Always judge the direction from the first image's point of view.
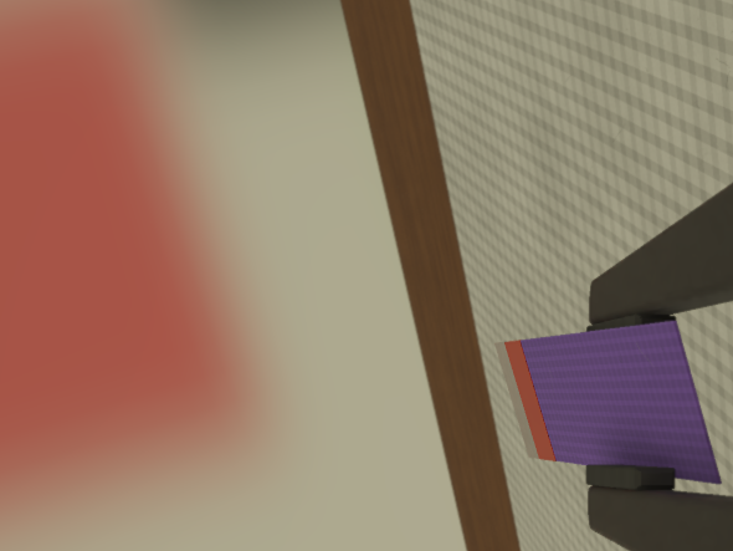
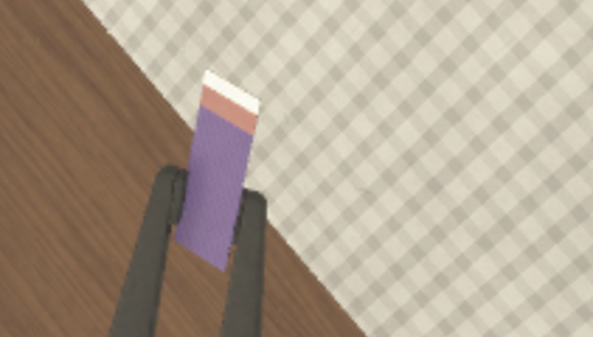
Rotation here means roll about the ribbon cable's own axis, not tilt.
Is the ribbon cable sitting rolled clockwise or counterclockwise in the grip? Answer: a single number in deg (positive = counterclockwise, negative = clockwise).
19
